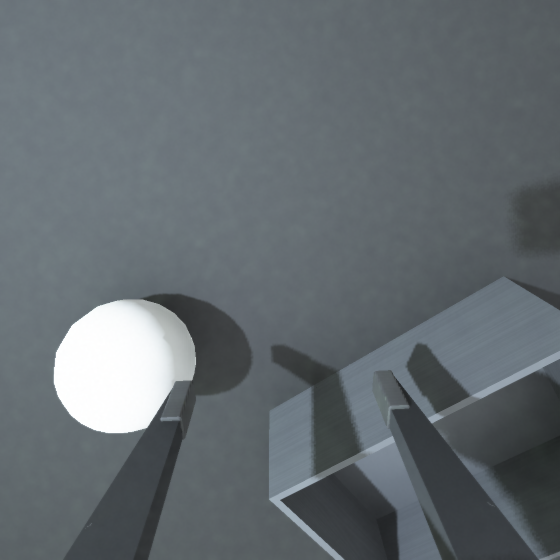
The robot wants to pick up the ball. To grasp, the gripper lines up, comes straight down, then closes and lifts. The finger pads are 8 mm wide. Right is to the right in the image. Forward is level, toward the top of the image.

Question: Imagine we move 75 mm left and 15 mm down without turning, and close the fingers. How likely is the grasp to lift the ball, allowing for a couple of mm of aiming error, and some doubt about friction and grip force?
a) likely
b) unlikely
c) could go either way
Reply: c

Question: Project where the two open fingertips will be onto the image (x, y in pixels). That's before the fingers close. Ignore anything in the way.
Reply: [36, 370] and [200, 362]

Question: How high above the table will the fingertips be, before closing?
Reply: 43 mm
